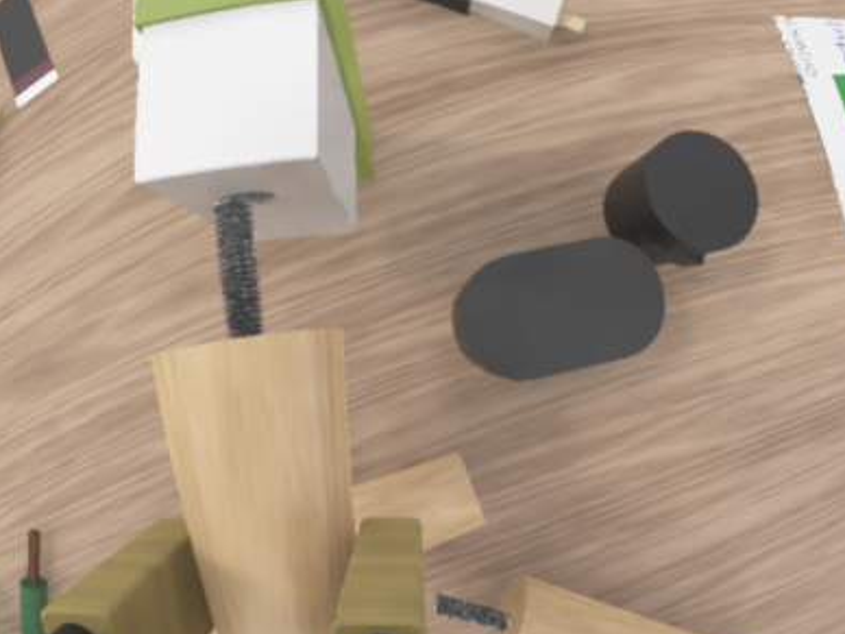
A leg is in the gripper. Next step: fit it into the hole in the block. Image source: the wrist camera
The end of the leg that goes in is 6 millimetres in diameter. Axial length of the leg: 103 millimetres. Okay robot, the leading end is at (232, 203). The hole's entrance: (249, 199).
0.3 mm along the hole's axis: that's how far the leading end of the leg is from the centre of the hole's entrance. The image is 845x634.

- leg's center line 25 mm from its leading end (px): (249, 371)
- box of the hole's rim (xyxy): [225, 193, 274, 205]
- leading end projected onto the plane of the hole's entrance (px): (232, 201)
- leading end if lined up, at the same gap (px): (250, 201)
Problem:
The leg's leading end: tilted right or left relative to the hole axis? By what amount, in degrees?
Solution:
4° left
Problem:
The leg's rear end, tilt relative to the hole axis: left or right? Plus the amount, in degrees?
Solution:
4° right
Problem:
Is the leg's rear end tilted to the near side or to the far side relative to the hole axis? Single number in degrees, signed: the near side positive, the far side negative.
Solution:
1
